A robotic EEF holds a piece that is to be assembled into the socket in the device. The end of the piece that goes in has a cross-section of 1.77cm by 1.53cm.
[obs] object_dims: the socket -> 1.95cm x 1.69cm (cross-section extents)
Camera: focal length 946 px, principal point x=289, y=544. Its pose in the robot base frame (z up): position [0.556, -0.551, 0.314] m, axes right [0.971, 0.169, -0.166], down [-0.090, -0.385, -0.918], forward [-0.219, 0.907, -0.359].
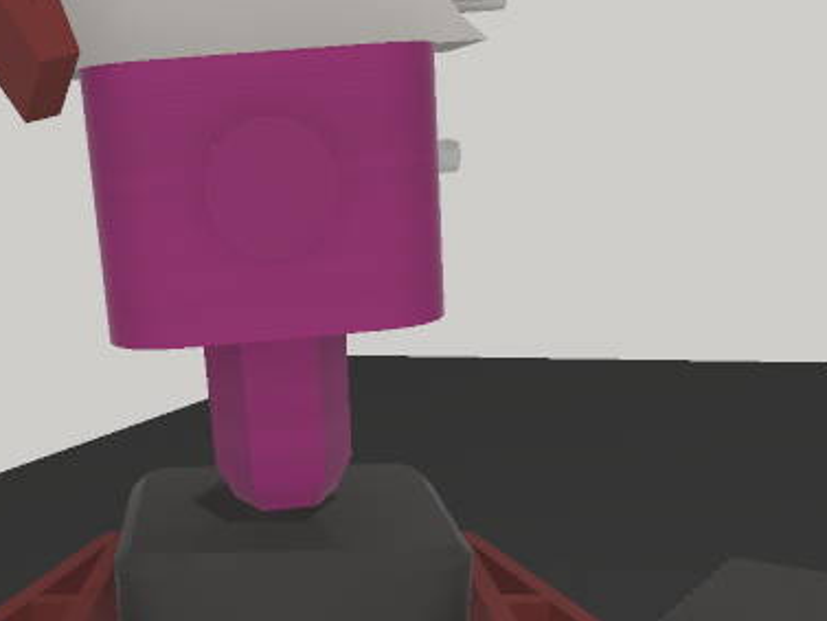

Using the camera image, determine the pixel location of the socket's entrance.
x=263, y=497
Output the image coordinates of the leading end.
x=286, y=492
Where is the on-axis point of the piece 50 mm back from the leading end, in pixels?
x=253, y=70
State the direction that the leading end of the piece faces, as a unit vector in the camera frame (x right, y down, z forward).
[0.07, 0.91, 0.41]
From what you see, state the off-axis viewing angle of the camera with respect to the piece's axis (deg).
69°
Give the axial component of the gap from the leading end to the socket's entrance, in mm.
3 mm
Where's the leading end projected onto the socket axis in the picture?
x=263, y=475
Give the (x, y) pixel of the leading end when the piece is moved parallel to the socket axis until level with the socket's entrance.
x=286, y=515
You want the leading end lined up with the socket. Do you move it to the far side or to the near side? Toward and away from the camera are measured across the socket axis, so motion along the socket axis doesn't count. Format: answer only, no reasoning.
Far side
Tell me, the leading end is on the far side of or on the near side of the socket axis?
Near side
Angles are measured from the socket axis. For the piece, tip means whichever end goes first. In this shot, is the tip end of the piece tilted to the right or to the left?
It's tilted to the right.
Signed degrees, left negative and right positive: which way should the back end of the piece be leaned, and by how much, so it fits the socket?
+4°
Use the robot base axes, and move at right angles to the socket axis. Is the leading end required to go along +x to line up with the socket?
No
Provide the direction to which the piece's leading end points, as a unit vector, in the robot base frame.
[-0.10, 0.03, -0.99]
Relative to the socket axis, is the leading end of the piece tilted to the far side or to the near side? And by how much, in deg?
Far side, 1°
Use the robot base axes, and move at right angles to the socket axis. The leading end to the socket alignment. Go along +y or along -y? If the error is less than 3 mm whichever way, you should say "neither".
+y
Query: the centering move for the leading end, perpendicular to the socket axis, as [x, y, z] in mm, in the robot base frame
[-4.3, 6.2, 0.7]
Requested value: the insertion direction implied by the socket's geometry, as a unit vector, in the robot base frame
[-0.17, 0.00, -0.99]
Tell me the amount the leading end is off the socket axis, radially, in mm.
8 mm
